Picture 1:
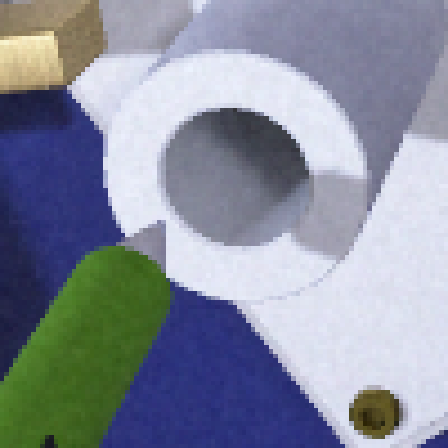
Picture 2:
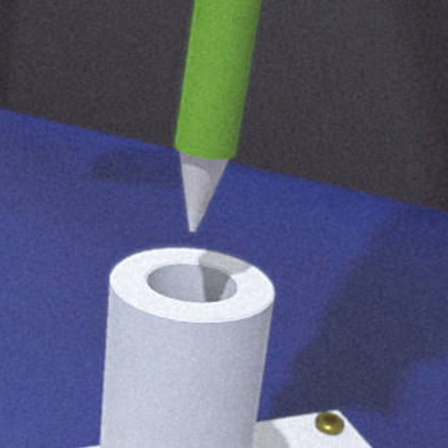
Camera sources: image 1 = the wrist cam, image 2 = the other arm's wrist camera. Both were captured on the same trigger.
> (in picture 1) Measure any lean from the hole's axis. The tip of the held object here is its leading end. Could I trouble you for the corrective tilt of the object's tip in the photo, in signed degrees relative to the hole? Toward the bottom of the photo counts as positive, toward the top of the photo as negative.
+2.7°
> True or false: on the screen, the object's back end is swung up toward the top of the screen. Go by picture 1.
False
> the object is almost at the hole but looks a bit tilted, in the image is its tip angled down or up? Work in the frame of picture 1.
its tip is angled up.
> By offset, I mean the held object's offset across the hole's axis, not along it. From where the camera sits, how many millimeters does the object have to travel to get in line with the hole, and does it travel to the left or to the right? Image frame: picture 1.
4.5 mm, to the right
